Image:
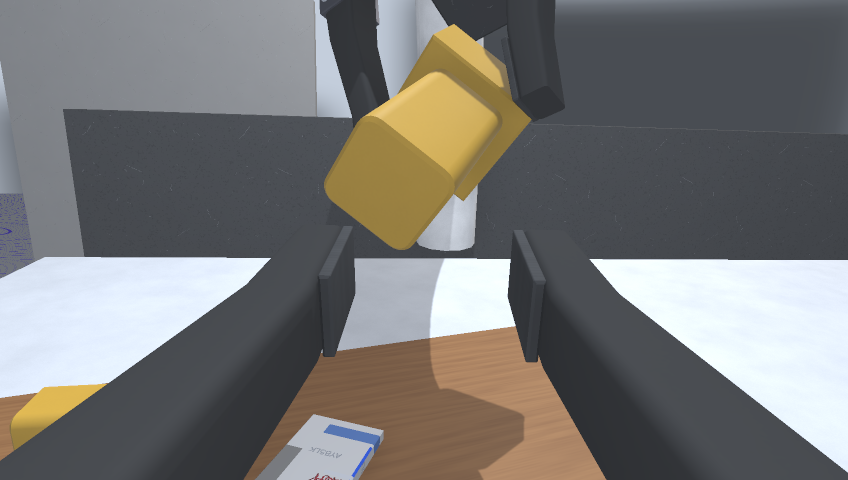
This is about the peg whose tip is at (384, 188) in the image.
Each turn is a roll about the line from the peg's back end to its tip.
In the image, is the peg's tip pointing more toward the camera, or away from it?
toward
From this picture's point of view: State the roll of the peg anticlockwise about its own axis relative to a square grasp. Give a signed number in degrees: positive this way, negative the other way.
26.1
